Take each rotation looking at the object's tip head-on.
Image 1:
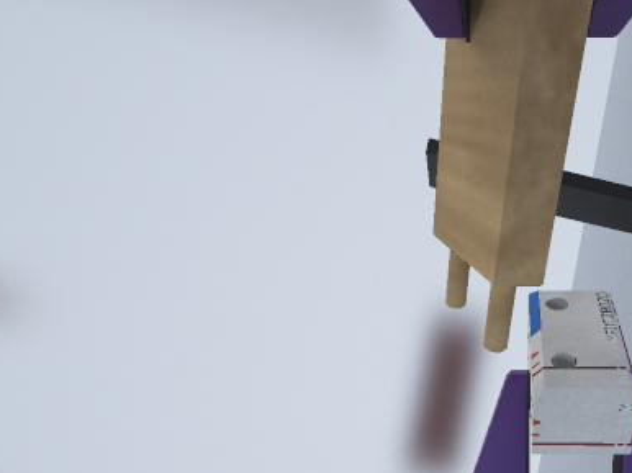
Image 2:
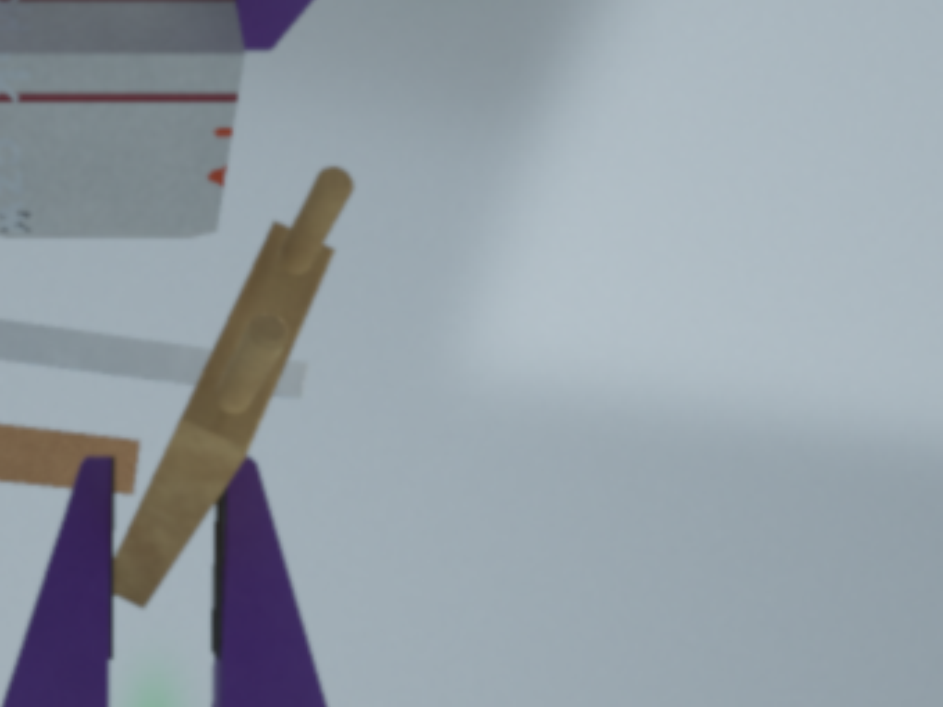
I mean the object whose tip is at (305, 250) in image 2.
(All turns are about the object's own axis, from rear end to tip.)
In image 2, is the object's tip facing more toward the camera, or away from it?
toward

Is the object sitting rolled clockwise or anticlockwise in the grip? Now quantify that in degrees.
24° clockwise
